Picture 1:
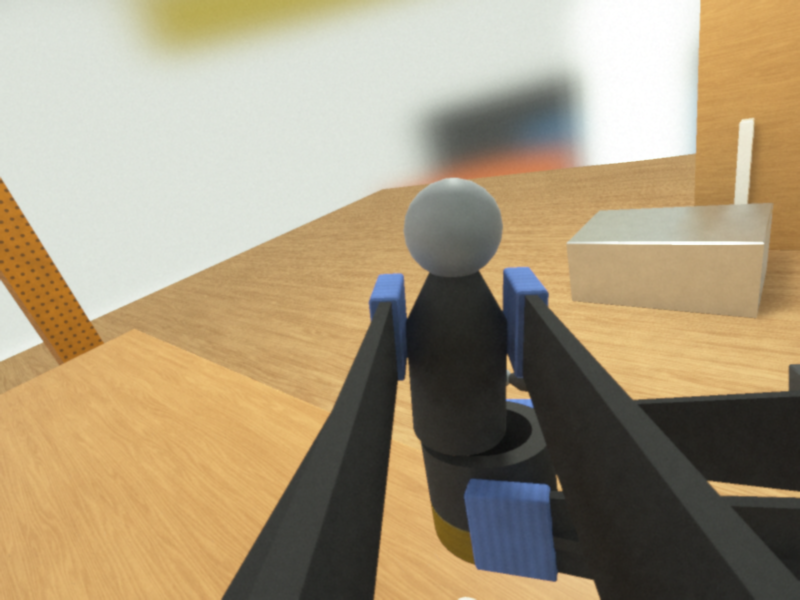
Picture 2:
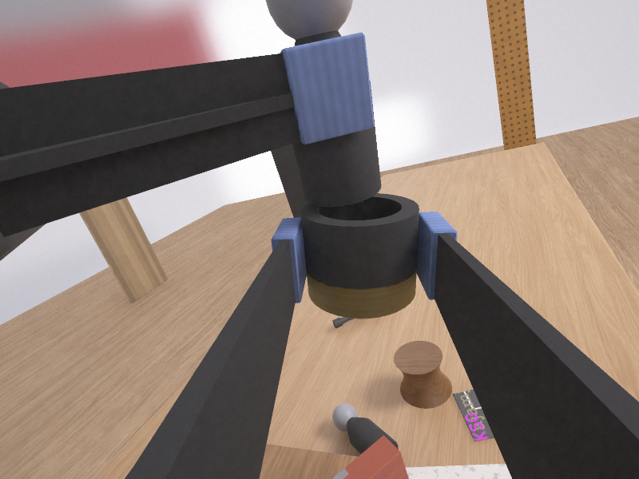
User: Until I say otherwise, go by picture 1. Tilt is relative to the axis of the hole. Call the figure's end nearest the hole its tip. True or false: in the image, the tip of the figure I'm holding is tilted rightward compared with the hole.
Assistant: False
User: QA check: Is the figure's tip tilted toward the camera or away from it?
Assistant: The tip is tilted 8° away from the camera.
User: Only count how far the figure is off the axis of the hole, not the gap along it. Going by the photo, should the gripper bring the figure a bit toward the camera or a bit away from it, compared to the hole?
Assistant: A bit away from the camera, 3 mm.
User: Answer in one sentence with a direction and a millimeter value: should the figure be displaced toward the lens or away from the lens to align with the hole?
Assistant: It should be displaced 3 mm away from the lens.
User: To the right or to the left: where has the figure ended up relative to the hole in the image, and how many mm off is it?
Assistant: To the left, 7 mm
